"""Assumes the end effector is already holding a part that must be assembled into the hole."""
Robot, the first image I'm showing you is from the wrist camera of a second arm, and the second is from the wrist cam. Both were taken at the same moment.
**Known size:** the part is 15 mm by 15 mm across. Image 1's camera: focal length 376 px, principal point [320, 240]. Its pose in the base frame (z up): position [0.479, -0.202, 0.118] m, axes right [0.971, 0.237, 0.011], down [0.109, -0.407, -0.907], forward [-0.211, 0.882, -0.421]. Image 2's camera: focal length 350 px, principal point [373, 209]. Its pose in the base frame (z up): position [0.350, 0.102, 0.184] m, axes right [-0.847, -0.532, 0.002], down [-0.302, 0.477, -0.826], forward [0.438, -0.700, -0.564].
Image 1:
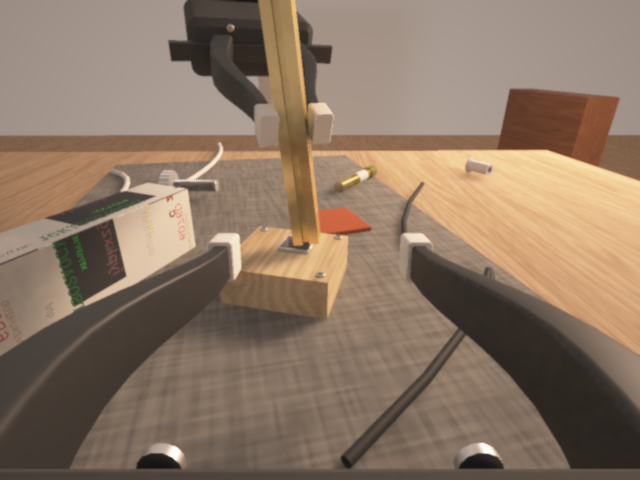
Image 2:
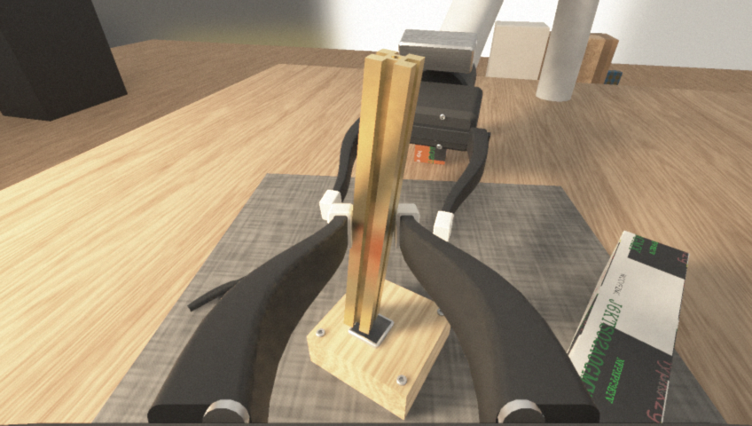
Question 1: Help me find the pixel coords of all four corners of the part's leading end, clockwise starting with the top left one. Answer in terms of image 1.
[296, 235], [320, 234], [318, 244], [293, 245]
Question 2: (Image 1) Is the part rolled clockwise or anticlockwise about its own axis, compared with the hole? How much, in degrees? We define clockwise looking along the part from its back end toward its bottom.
10 degrees anticlockwise
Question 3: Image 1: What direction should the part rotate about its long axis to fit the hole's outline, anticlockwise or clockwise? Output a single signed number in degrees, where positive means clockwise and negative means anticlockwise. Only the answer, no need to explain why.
+10
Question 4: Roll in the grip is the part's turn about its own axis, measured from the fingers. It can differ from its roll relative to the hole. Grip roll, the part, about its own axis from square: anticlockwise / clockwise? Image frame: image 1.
clockwise
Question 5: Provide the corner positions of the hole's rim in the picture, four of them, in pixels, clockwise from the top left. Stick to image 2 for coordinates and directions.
[367, 309], [391, 321], [376, 343], [350, 329]
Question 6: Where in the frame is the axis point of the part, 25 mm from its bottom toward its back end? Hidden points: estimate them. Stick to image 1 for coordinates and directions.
[302, 200]
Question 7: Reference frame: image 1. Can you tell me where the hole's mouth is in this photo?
[297, 242]
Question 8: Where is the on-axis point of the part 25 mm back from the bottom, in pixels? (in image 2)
[365, 289]
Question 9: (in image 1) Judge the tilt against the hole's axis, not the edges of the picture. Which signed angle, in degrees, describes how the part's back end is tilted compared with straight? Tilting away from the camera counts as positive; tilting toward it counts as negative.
+2°
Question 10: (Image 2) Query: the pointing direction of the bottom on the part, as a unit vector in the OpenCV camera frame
[-0.10, 0.78, 0.61]
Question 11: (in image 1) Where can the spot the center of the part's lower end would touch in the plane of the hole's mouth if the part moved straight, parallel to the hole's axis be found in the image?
[307, 243]
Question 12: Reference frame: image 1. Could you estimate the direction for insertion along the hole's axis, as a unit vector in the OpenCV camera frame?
[-0.01, 0.91, 0.42]
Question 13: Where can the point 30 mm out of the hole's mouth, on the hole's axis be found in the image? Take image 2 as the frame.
[371, 288]
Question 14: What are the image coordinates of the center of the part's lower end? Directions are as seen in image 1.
[307, 239]
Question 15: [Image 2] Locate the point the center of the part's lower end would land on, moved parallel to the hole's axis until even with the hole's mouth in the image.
[361, 321]
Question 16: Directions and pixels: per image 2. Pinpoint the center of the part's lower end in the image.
[361, 318]
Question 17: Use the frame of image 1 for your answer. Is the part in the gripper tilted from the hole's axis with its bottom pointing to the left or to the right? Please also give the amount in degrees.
6 degrees right
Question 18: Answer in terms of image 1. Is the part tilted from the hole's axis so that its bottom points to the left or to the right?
right
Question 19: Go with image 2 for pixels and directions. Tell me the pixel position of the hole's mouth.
[371, 325]
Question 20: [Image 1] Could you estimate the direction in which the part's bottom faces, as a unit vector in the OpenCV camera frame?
[0.10, 0.91, 0.39]
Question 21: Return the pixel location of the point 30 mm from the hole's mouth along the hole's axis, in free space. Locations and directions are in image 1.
[296, 195]
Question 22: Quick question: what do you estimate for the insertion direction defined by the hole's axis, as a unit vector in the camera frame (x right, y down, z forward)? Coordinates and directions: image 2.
[0.00, 0.83, 0.56]
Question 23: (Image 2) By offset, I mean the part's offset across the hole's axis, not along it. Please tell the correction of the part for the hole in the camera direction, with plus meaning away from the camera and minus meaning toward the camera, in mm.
-3.2 mm
